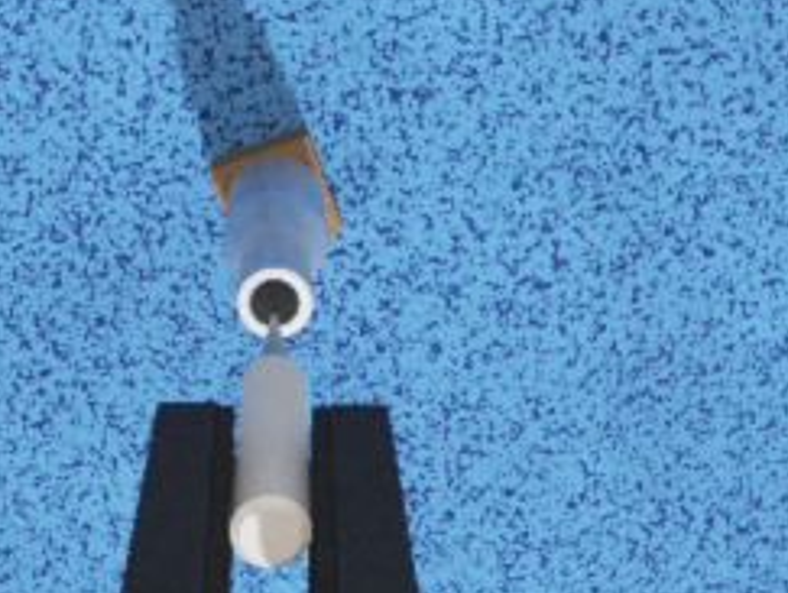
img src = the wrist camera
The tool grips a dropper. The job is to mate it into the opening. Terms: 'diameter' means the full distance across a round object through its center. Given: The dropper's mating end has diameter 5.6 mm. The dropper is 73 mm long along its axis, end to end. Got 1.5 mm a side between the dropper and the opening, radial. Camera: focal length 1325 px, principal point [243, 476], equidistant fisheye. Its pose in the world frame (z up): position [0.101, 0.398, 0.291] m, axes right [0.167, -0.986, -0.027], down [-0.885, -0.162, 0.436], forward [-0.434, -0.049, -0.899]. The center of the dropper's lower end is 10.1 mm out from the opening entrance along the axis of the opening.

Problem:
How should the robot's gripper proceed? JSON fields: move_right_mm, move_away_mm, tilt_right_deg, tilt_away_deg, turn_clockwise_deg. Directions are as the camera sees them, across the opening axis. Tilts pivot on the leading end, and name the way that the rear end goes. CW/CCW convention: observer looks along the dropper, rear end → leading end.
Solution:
{"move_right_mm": 0.0, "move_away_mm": 1.0, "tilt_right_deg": 0, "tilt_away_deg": 0, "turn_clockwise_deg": 0}
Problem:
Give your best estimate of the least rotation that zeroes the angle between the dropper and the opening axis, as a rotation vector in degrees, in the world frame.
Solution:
[0, 0, 0]
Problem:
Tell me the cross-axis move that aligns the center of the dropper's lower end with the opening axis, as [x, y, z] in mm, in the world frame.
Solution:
[-1.0, -0.1, 0.0]
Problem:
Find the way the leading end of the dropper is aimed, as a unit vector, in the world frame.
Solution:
[0.00, 0.00, -1.00]
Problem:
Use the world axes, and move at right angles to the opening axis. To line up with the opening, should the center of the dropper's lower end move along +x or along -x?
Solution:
-x
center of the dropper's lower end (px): [274, 317]
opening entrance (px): [274, 303]
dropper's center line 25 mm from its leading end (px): [273, 375]
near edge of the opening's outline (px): [274, 278]
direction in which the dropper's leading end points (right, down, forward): [0.03, -0.44, 0.90]
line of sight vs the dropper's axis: 19°
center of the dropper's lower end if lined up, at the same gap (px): [274, 323]
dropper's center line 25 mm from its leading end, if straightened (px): [273, 375]
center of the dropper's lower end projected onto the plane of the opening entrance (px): [274, 297]
